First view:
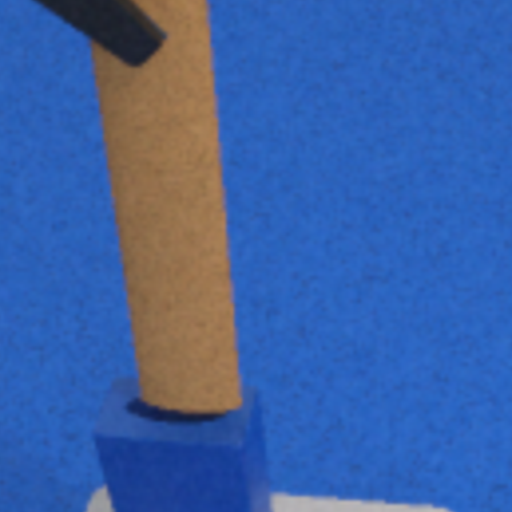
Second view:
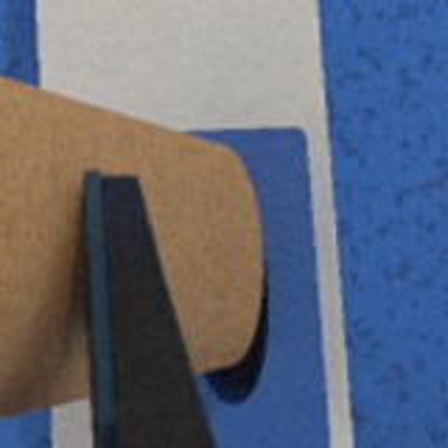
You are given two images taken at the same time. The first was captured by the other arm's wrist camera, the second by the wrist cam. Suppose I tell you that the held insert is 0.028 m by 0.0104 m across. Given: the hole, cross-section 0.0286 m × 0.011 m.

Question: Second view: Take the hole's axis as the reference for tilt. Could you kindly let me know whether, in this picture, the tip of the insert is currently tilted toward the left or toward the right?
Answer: The tip is tilted toward the right.
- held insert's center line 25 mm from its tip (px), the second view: (186, 251)
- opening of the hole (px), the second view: (227, 291)
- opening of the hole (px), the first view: (176, 409)
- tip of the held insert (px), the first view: (191, 400)
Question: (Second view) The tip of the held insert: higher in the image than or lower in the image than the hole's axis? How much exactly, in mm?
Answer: 4.7 mm higher
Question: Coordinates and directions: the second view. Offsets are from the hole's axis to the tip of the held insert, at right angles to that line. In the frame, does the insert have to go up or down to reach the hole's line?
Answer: It has to go down in the frame.
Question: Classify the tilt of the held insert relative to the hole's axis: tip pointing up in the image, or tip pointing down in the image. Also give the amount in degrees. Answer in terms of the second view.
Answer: 1 degree up
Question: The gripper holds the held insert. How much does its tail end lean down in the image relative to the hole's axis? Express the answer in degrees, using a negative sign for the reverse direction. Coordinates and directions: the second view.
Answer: 1
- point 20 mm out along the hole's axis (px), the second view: (225, 289)
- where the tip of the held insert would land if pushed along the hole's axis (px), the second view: (223, 254)
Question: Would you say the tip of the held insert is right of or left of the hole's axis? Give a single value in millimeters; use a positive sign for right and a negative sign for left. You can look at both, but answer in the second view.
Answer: -0.3
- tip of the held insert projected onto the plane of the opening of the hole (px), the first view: (193, 409)
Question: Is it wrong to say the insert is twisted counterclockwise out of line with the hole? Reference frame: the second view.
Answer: Yes
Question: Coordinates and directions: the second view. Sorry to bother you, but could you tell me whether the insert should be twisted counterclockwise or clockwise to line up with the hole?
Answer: Counterclockwise
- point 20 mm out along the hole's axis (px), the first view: (165, 353)
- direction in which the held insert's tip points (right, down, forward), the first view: [0.02, 0.80, 0.61]
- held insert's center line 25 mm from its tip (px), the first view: (182, 320)
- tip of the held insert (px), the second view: (223, 253)
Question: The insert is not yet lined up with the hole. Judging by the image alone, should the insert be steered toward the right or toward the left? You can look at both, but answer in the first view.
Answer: Toward the left
